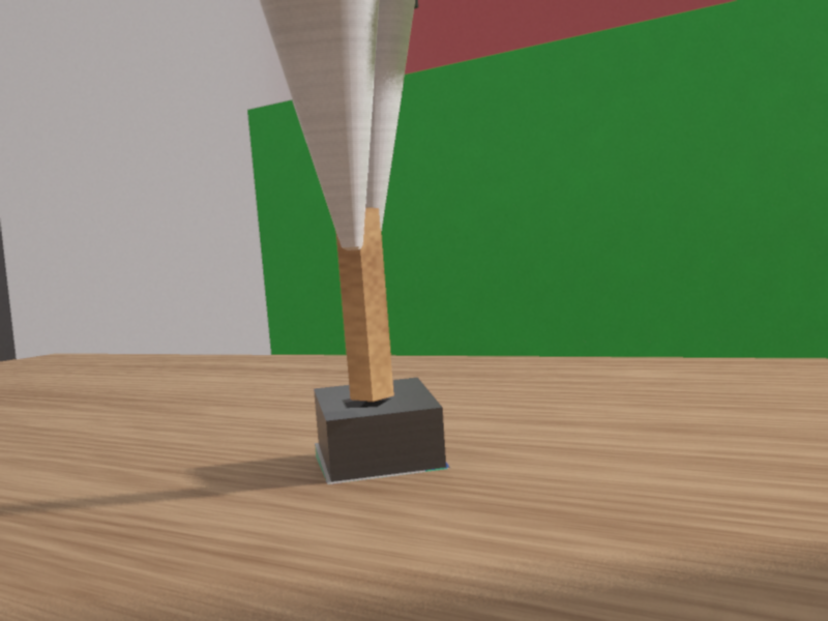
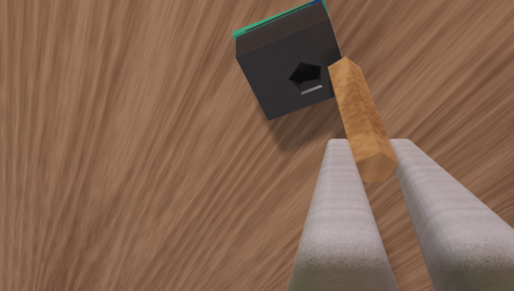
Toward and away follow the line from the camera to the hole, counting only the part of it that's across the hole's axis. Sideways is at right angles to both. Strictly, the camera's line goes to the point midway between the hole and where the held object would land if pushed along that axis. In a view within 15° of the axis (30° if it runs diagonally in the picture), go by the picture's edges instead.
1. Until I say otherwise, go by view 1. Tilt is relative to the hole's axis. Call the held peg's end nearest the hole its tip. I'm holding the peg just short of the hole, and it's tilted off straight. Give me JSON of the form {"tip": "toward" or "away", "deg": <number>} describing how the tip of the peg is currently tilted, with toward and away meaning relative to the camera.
{"tip": "toward", "deg": 2}
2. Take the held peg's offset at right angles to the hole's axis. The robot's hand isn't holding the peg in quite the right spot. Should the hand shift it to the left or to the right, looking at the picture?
It should shift it to the left.
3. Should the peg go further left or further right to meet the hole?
left
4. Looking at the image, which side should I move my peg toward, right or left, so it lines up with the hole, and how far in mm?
Left, 2.2 mm
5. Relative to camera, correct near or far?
Far
